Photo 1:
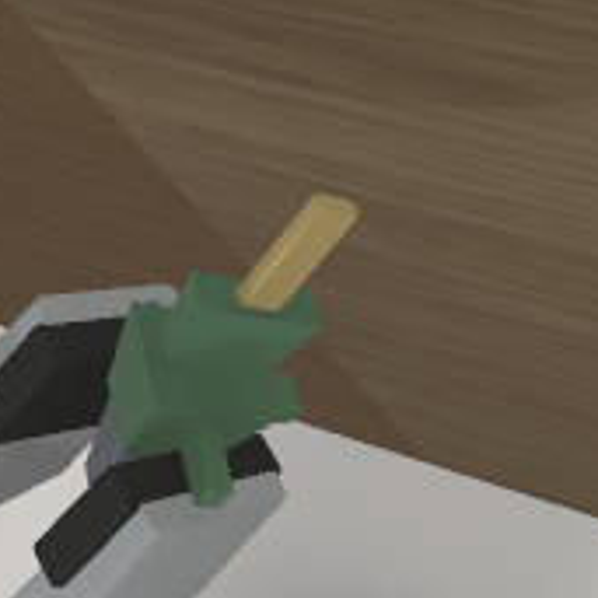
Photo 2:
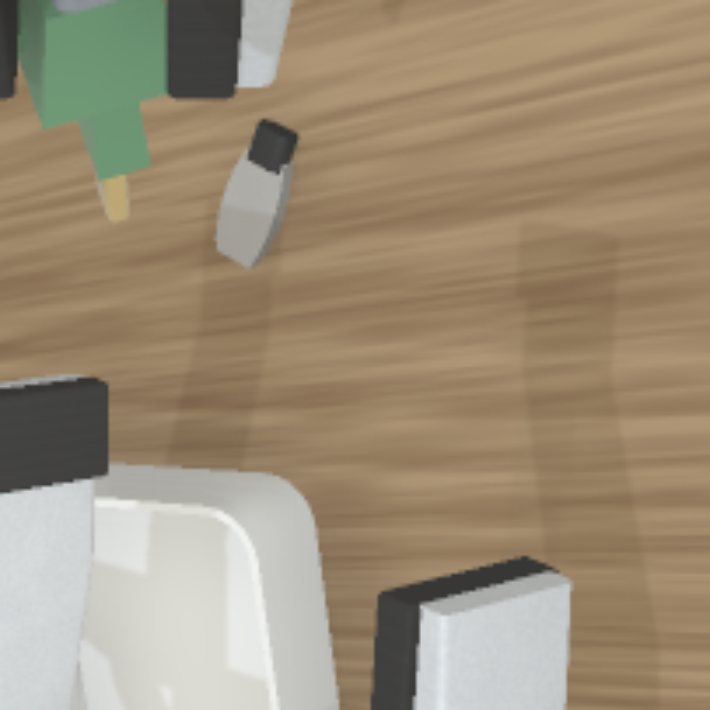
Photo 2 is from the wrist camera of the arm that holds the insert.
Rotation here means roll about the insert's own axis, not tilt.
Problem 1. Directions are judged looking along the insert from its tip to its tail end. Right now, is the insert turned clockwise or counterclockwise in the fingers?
Clockwise

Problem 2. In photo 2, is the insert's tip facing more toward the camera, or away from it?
Away

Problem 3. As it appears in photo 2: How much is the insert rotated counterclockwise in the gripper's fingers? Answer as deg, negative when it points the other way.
18

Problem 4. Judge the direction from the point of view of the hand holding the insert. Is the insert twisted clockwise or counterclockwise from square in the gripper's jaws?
Counterclockwise
